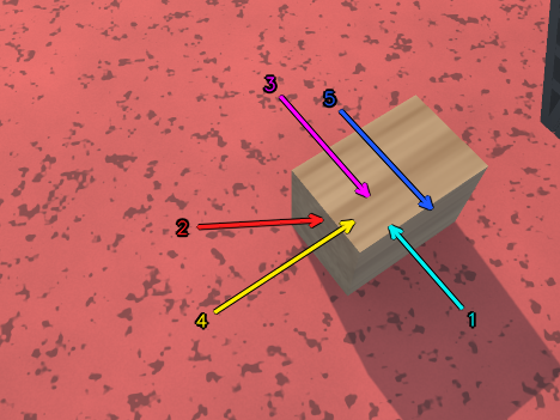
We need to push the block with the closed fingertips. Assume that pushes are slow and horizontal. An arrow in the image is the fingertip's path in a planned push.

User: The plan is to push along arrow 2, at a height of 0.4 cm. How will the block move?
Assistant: It slides along with almost no turn.
